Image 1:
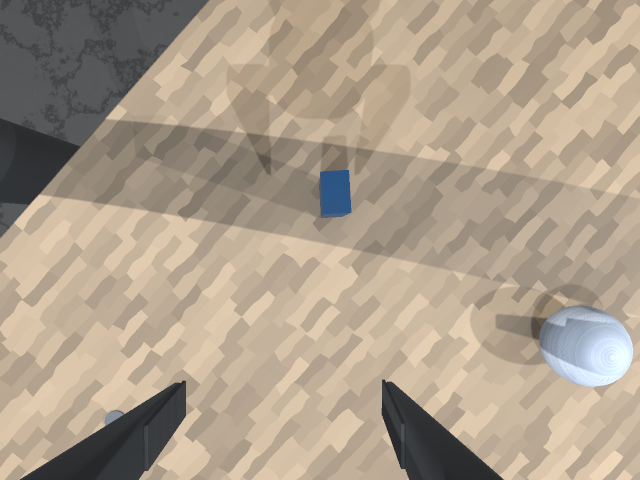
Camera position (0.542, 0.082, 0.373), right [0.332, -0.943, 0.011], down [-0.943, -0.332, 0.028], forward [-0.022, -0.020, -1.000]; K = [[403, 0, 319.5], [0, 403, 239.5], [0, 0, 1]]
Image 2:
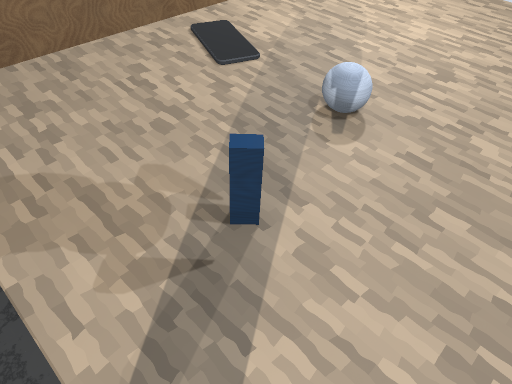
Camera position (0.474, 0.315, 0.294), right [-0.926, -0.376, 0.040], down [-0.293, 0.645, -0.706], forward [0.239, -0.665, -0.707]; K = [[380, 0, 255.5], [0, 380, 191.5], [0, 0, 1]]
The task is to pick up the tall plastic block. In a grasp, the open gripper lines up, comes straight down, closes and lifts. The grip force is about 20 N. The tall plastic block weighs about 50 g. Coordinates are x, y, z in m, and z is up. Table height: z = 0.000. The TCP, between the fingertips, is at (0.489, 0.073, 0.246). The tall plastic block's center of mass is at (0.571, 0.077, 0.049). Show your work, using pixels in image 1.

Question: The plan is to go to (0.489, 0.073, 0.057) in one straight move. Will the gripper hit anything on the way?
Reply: Path of the gripper's tip: (284, 397) to (302, 297)
Height above the table: 0.246 m to 0.057 m
Nothing is in the way.
Answer: No
